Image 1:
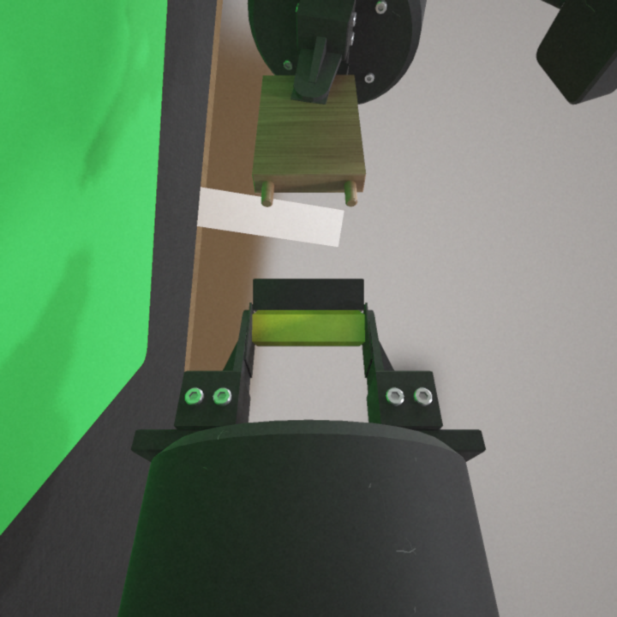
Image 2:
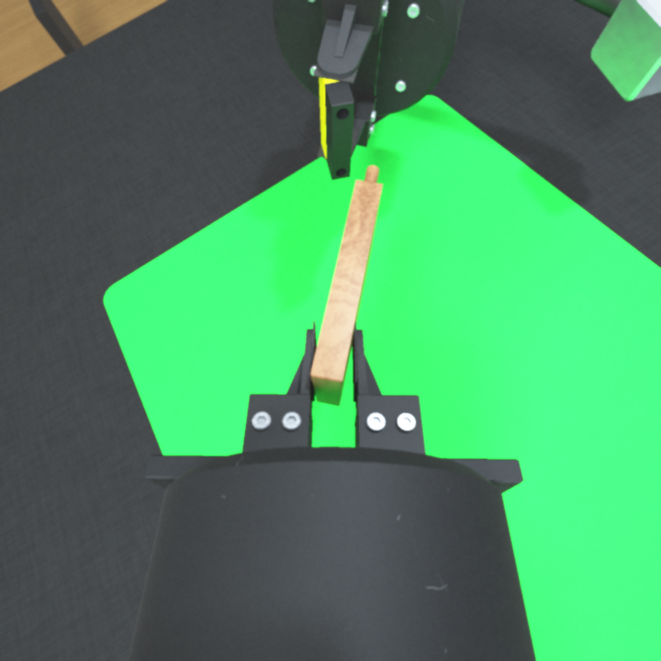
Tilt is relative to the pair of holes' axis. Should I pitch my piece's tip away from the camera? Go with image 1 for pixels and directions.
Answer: Yes.
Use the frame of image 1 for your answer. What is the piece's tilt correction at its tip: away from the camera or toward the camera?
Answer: The tip needs 24° away from the camera.
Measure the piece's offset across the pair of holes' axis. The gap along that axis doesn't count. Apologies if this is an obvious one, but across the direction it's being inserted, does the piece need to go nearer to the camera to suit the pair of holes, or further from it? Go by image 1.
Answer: further
